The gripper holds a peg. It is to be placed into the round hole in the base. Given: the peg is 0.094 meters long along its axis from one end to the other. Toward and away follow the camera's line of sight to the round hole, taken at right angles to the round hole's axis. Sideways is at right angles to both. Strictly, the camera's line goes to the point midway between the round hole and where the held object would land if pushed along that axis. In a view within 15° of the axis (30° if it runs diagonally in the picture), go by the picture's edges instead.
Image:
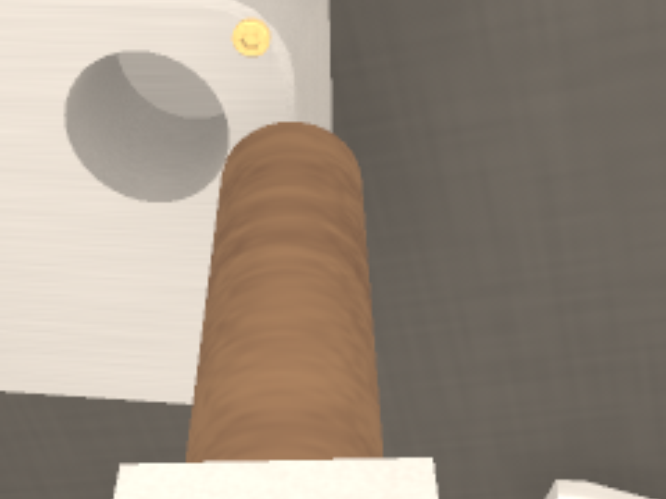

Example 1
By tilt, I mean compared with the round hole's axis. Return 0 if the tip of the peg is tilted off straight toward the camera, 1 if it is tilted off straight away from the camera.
1
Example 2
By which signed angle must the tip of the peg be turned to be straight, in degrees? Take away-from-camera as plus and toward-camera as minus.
-5°
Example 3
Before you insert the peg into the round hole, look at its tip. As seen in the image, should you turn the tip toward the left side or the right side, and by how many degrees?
The right side, 7 degrees
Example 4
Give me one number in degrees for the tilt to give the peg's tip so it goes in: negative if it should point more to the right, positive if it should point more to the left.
-7°
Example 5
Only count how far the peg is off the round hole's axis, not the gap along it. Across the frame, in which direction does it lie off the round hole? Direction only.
right
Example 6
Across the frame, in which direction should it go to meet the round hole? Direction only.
left
